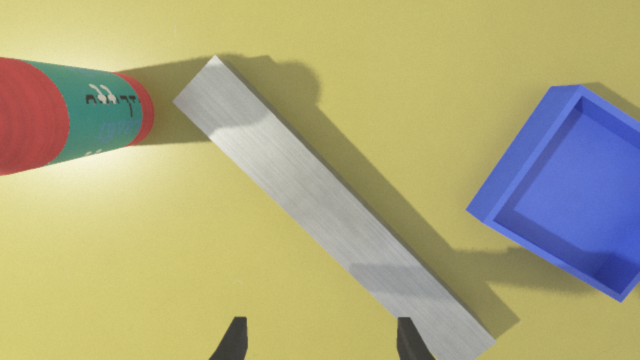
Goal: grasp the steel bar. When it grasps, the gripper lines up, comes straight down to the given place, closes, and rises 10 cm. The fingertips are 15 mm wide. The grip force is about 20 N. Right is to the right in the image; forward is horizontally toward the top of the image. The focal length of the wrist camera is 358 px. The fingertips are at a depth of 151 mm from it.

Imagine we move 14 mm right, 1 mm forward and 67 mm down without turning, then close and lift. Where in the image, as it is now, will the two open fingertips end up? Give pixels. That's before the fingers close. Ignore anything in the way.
(293, 260) and (398, 260)

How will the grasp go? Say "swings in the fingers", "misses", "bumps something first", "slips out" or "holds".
bumps something first
